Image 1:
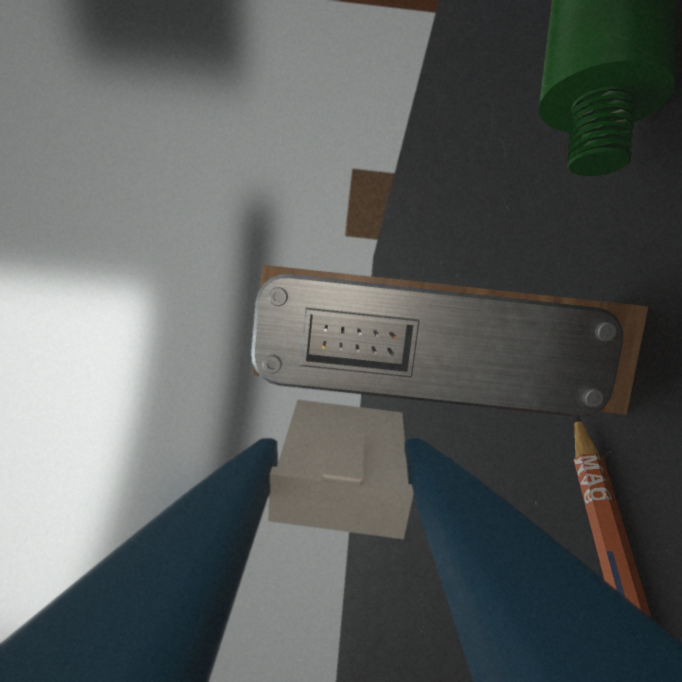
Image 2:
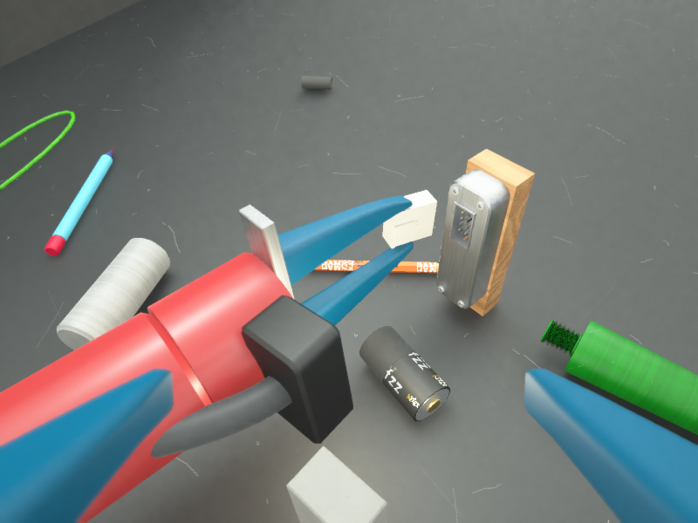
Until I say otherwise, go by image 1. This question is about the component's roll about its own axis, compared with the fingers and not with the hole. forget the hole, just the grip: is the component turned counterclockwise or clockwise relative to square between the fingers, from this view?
clockwise

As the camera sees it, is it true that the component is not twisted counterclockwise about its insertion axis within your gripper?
Yes

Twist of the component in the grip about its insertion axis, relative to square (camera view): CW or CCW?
CW

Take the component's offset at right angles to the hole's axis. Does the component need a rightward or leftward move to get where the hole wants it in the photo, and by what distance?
Rightward, 3 mm

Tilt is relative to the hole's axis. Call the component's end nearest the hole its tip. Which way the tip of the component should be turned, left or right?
It should be turned to the left.

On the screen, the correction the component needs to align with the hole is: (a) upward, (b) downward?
(a) upward

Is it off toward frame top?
No

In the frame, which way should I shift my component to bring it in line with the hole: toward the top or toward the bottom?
top

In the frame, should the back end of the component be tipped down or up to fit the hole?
up

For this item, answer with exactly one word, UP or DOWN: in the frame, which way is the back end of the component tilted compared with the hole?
DOWN

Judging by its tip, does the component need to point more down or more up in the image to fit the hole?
down
